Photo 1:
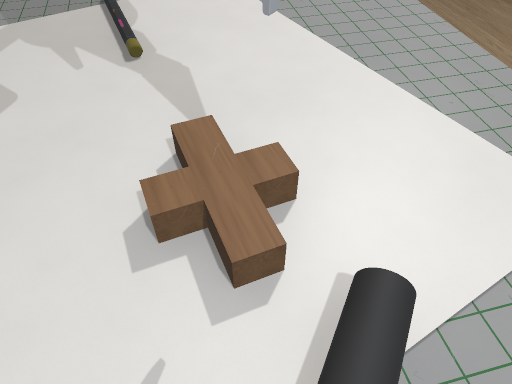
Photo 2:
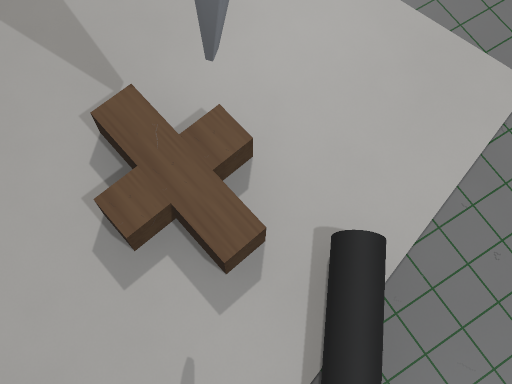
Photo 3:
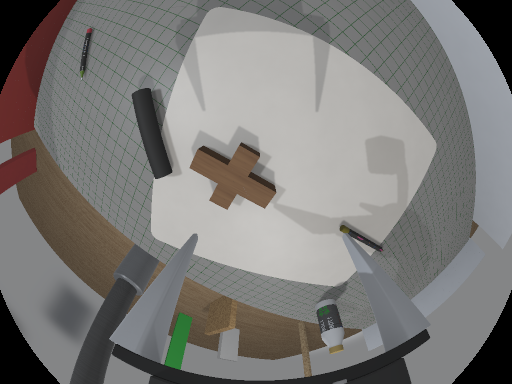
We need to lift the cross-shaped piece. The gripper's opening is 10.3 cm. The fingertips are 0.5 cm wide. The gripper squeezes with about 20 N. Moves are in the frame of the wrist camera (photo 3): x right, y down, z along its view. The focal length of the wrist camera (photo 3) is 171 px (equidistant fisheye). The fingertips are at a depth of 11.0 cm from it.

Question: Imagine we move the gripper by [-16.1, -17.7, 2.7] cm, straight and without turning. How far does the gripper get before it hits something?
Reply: About 22.3 cm

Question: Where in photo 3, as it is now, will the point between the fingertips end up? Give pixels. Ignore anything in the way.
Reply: [135, 73]

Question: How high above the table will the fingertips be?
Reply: -0.8 cm

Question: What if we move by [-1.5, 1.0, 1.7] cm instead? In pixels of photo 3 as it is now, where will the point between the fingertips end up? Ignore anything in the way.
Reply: [250, 245]

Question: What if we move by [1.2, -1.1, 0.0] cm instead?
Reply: [291, 221]
